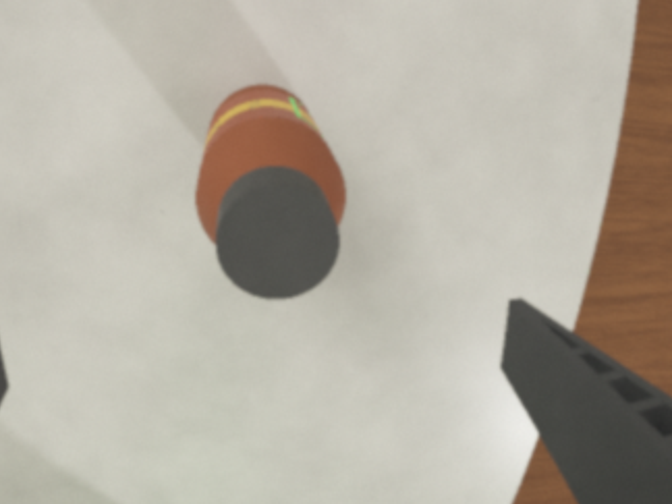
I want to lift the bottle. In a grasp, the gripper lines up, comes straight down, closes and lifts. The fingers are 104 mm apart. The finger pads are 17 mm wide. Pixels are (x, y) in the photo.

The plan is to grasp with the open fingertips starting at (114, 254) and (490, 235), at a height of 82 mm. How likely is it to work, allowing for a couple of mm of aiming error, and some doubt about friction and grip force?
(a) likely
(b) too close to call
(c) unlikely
b
